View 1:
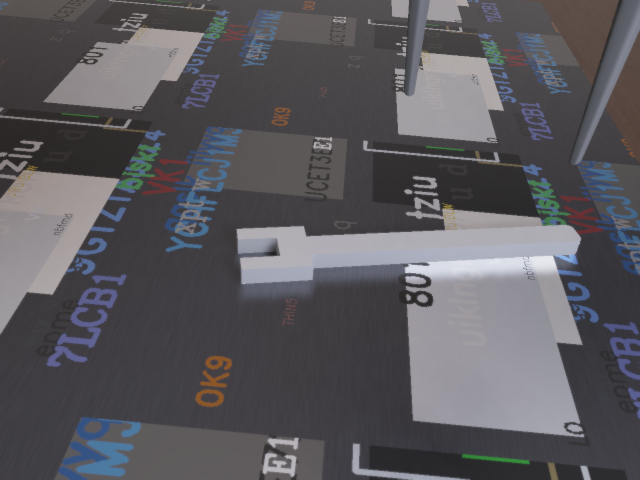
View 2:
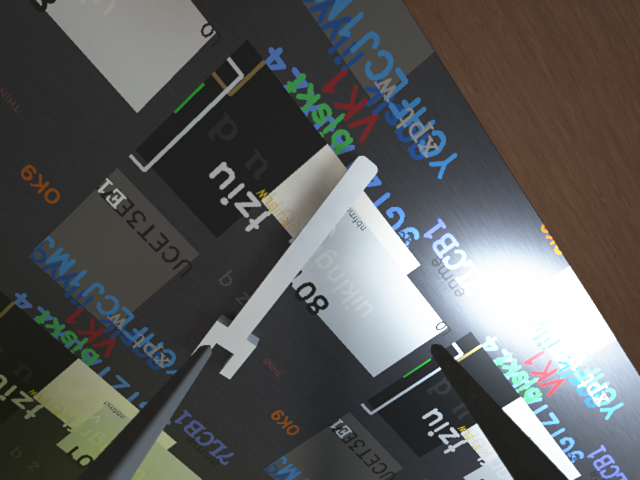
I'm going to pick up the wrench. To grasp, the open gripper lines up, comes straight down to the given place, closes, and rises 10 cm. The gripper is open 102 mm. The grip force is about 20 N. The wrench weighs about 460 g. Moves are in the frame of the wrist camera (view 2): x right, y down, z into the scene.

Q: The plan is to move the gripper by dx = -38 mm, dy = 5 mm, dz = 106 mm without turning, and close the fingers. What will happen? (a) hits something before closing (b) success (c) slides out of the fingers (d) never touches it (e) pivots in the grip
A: e

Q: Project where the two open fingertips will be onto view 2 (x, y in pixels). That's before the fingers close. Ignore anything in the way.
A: [221, 302] and [334, 302]

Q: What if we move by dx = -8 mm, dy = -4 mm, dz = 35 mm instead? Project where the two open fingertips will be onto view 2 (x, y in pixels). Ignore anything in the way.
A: [225, 317] and [391, 316]

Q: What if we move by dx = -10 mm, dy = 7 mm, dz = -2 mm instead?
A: [187, 367] and [410, 367]
